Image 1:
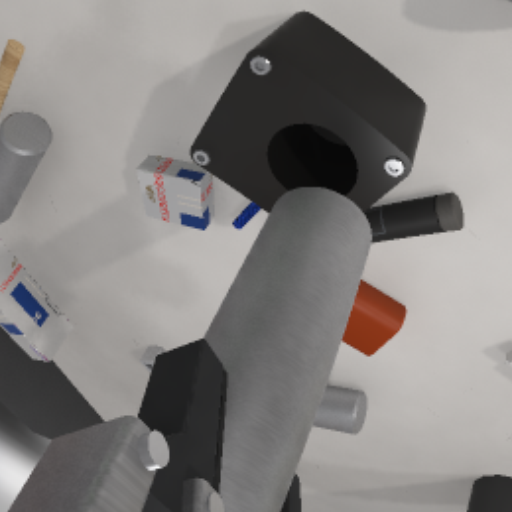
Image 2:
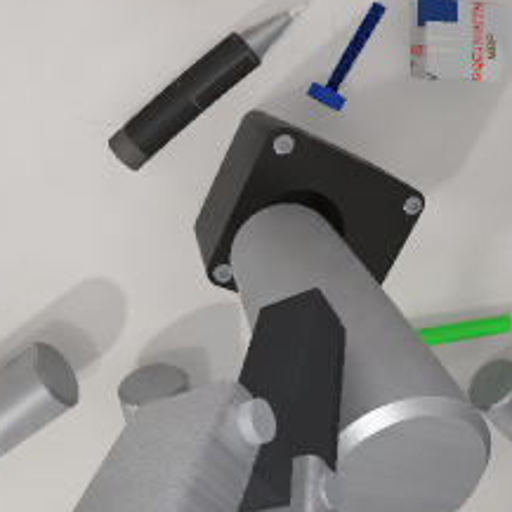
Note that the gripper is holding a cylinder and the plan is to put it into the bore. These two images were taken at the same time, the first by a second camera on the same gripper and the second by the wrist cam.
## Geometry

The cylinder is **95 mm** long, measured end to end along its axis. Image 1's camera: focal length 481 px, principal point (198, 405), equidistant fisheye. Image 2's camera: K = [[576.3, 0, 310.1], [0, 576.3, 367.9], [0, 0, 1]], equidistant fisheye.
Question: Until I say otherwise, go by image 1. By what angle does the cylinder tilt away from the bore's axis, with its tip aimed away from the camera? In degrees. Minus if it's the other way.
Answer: 1

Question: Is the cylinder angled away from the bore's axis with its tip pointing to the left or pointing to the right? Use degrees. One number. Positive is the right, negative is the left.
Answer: -1
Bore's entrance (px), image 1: (311, 164)
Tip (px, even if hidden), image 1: (322, 226)
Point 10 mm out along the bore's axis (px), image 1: (302, 180)
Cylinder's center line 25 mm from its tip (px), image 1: (299, 281)
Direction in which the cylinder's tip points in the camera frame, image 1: [0.40, -0.82, 0.40]
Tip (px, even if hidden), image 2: (283, 253)
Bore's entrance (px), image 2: (299, 235)
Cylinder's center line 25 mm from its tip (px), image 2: (303, 289)
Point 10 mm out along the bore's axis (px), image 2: (307, 245)
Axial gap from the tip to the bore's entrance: 24 mm
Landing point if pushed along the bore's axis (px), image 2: (266, 227)
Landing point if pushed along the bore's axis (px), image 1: (341, 183)

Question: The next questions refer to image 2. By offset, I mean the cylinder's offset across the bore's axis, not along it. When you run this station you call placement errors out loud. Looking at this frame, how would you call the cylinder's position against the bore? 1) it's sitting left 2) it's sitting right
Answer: 1
